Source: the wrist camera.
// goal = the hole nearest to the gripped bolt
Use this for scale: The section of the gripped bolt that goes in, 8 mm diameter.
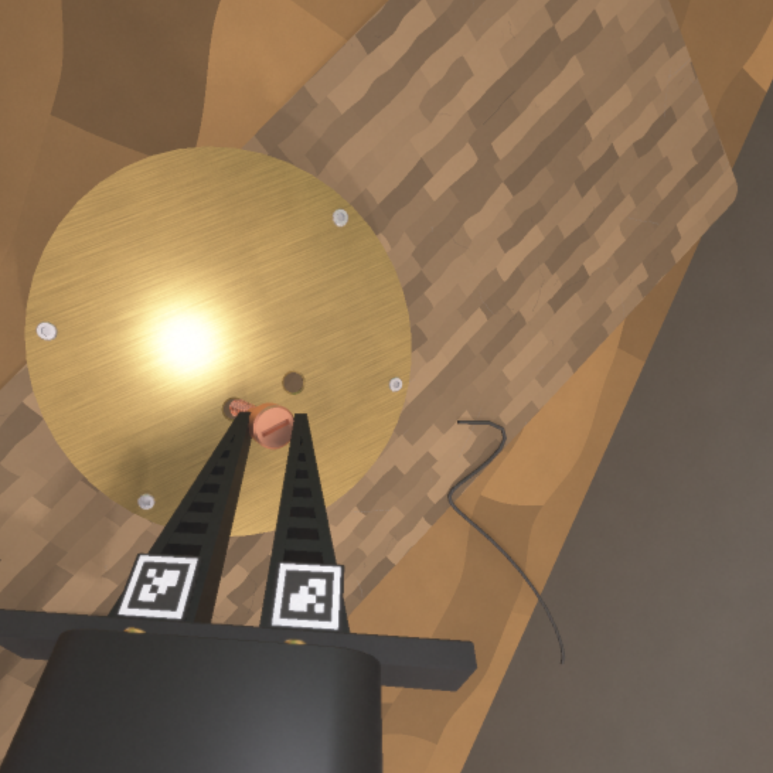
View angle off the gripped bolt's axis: 16°
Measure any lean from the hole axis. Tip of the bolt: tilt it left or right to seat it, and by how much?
Right by 8°
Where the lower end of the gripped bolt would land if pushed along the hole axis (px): (237, 407)
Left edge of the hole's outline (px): (223, 409)
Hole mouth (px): (234, 409)
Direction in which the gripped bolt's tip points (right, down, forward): [-0.42, -0.21, 0.88]
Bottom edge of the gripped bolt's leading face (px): (238, 416)
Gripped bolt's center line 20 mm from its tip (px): (250, 414)
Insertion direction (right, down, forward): [-0.28, -0.22, 0.93]
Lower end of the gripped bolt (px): (238, 407)
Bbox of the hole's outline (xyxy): [223, 399, 244, 419]
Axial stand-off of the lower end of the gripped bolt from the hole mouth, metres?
Hard to tell from nearly end-on: about 0.000 to 0.016 m. A side view would help.
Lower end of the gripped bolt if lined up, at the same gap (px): (234, 410)
